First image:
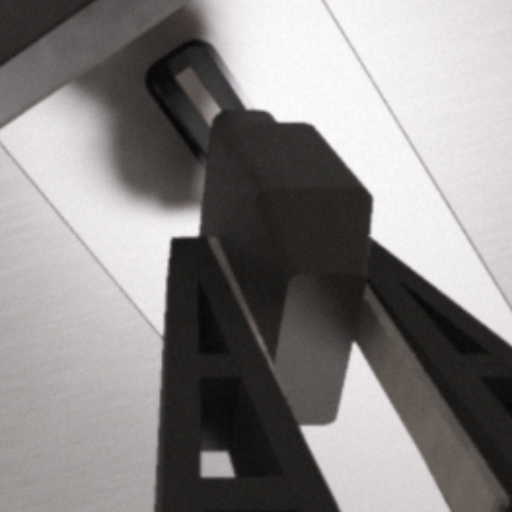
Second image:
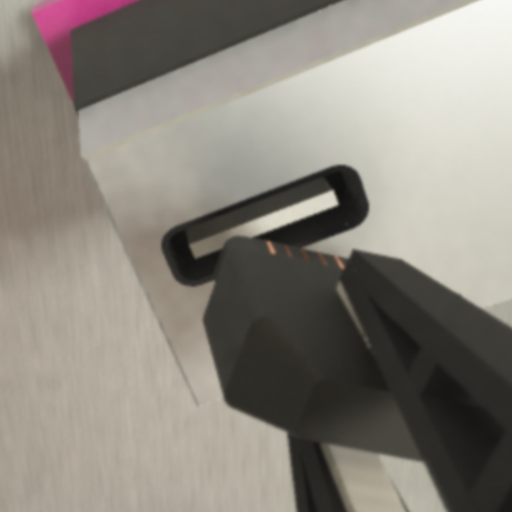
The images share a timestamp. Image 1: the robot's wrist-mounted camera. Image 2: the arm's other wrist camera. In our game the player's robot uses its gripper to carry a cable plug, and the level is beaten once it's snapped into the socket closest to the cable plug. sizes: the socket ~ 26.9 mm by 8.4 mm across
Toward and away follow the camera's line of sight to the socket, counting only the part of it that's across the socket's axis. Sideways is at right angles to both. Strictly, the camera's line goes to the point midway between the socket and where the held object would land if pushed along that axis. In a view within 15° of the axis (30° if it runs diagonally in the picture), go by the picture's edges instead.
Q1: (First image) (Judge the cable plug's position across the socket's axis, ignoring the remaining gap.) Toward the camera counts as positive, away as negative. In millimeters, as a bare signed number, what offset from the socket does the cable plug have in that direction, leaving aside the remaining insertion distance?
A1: -3.6

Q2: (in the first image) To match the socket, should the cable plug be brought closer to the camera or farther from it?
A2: Closer

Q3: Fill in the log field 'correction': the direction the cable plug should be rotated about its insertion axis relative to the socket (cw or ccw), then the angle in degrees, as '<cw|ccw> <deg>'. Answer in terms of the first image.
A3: ccw 37.0

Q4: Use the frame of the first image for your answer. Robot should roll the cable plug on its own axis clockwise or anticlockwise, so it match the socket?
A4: anticlockwise

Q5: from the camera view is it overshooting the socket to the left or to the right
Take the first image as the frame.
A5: to the left

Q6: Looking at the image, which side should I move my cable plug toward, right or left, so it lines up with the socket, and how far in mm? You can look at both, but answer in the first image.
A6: Right, 3.7 mm

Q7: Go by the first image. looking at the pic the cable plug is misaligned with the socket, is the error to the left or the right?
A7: to the left
